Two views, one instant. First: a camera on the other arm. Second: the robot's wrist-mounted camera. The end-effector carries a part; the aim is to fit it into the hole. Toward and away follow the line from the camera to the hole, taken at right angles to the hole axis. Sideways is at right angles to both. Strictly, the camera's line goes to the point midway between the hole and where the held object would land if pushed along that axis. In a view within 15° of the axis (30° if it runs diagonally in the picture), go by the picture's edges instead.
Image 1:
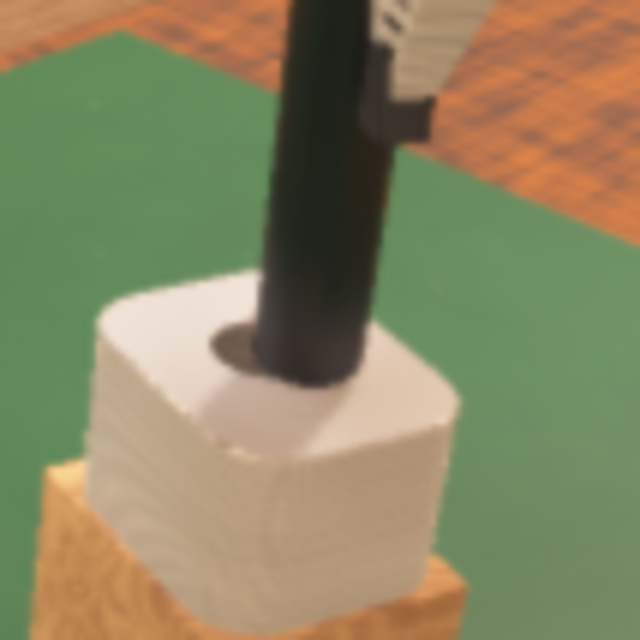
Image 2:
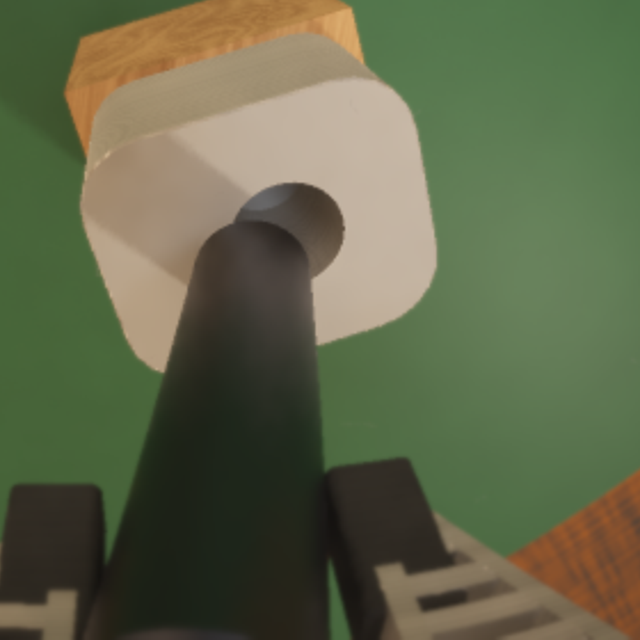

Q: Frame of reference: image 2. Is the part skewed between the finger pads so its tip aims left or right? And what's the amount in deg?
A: Right, 10 degrees
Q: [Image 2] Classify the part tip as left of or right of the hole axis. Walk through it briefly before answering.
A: Tip at (252, 274), hole at (287, 236)
Gap along the axis ≈ 2.9 mm
Pushed straight in, it lands at (249, 264)
Its miss has a component of 45.9 px left
Scale that way ≈ 6.92 px/mm
Offset = 45.9 / 6.92 = 6.6 mm
Final answer: Left
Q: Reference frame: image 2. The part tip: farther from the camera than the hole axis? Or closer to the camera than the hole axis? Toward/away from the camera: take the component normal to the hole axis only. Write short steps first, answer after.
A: Image 2: tip at (252, 274), hole at (287, 236)
Image 1: tip at (308, 349), hole at (265, 349)
Let g be the gap along the axis, d the offset away from image 2's camera, and s the offset to the right in image 2
s ≈ -6.6 mm
In image 2 it looks 3.1 mm out along the axis: 0.49 g + 0.87 d + 0.05 s = 3.1
In image 1 it looks 0.8 mm out along the axis: 0.87 g + 0.33 d + 0.37 s = 0.8
Solving: g = 2.8 mm, d = 2.3 mm
Final answer: Farther
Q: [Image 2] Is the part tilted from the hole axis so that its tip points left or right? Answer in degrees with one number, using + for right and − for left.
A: 8
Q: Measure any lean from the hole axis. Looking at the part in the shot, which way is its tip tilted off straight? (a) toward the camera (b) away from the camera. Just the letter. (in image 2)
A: b
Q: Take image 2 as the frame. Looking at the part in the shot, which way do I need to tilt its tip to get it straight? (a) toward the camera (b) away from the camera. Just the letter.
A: a
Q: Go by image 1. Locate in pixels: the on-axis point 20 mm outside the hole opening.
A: (282, 231)
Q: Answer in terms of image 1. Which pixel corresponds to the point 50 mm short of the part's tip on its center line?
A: (344, 70)
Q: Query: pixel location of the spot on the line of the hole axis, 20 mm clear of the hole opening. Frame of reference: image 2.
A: (318, 309)
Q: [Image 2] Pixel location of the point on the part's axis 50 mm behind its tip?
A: (226, 510)
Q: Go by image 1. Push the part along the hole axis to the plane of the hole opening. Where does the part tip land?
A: (305, 366)
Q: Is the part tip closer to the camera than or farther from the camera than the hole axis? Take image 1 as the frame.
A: Closer
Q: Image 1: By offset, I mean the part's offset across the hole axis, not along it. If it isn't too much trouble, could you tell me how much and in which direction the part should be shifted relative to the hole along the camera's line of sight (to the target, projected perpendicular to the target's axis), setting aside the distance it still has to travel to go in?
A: 3.4 mm away from the camera
